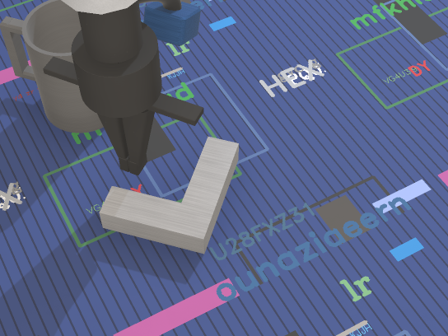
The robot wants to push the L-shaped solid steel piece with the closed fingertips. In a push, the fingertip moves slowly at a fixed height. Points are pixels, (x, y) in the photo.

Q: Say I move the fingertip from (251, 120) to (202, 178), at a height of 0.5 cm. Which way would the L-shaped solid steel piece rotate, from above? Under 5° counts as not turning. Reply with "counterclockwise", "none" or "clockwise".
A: none
